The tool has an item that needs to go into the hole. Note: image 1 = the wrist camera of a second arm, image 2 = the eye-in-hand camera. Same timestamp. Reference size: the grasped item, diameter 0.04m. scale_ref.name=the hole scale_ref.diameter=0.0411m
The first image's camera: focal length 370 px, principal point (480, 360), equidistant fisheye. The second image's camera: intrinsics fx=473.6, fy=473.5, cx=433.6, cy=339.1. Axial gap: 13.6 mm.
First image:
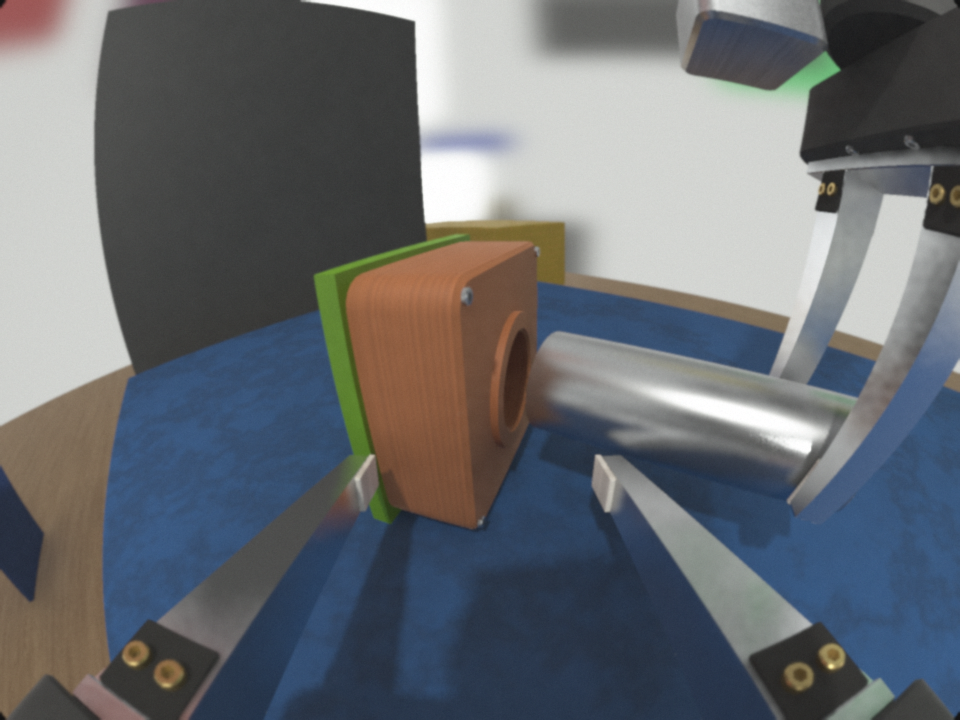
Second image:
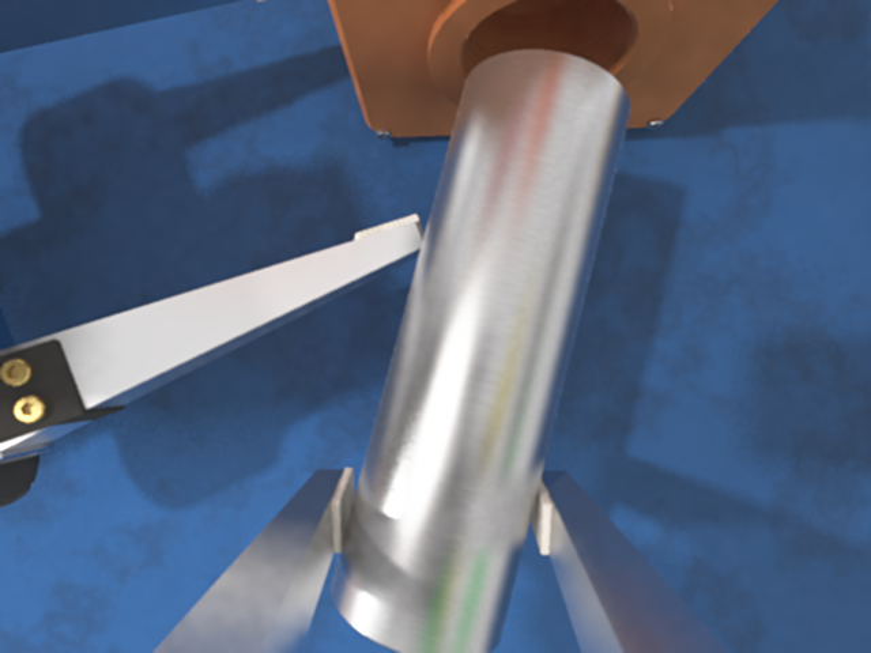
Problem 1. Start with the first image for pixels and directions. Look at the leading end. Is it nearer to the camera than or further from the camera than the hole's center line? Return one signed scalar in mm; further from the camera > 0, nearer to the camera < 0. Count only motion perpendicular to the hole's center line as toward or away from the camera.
-1.8
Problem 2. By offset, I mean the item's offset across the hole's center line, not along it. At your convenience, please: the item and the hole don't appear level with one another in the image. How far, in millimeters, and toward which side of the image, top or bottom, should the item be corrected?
Toward the bottom, 1.4 mm
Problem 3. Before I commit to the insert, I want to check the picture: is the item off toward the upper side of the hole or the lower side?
It's off toward the upper side in the picture.
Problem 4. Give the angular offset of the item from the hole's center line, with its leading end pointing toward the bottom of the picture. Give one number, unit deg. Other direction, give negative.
-7
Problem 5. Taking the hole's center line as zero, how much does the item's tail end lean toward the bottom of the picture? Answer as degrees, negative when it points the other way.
+7
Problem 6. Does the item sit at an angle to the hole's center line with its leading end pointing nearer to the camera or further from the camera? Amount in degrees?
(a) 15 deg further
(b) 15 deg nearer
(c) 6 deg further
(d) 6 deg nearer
a
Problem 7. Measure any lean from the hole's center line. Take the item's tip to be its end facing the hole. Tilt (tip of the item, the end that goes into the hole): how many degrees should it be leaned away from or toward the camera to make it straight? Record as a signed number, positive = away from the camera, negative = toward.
-15°
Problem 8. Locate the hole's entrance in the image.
(518, 380)
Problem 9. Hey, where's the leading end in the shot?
(550, 380)
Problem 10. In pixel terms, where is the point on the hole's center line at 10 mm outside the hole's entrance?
(542, 382)
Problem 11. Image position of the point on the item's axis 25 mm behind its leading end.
(608, 395)
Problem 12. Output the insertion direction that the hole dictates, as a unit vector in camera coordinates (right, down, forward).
[-0.94, -0.10, 0.33]
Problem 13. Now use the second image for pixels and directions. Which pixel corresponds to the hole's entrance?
(543, 59)
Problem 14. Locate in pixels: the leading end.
(543, 107)
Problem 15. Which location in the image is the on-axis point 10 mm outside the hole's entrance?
(545, 98)
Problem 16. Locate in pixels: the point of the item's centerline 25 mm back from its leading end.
(518, 205)
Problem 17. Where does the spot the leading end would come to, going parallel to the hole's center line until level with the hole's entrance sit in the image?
(541, 53)
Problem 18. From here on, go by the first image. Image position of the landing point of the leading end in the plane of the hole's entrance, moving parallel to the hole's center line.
(518, 376)
